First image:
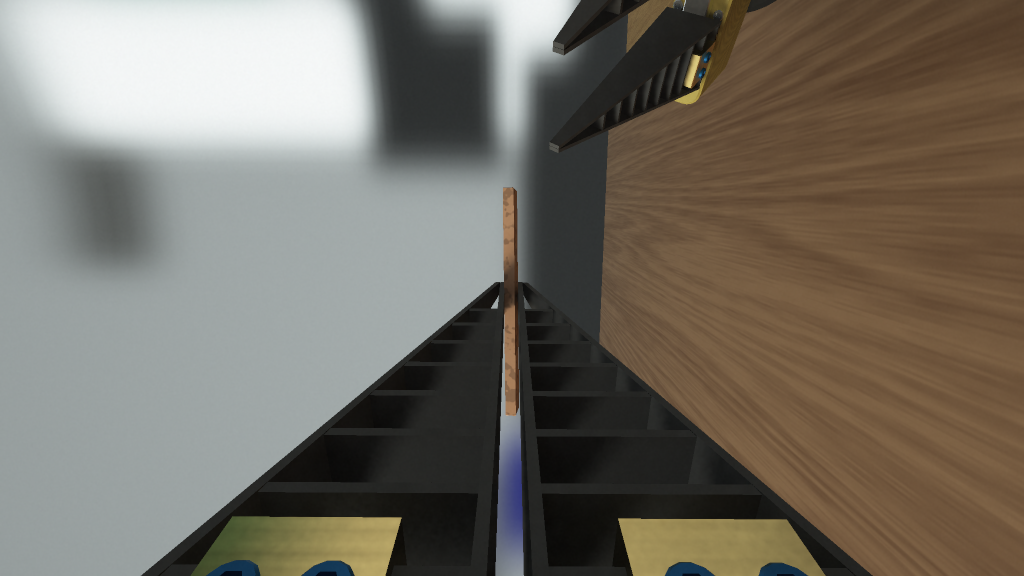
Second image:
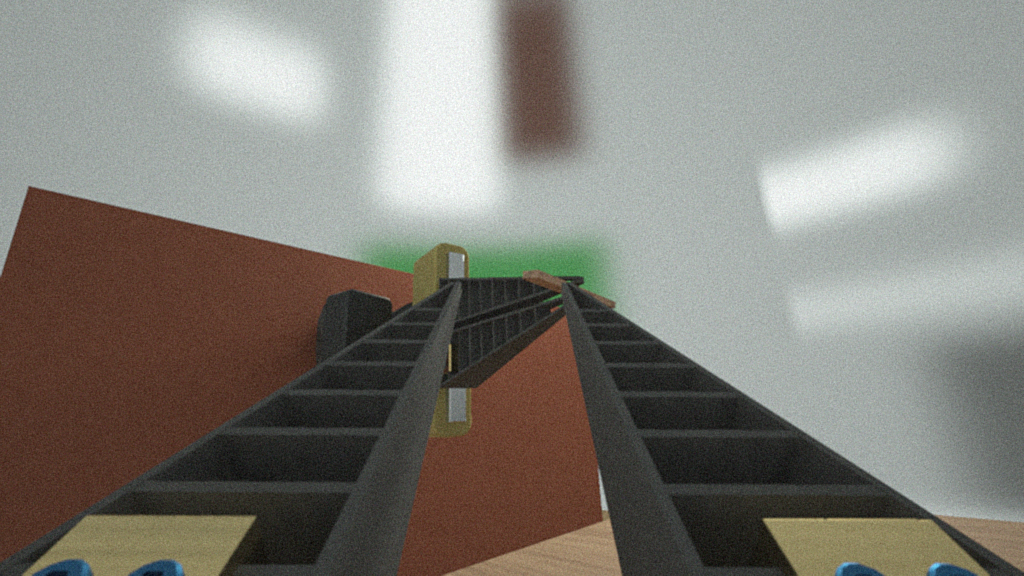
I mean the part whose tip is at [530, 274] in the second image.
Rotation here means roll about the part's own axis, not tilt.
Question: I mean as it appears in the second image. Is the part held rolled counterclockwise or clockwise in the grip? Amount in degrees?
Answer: clockwise, 9°

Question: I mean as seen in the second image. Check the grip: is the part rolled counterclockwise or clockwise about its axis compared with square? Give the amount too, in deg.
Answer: clockwise, 9°
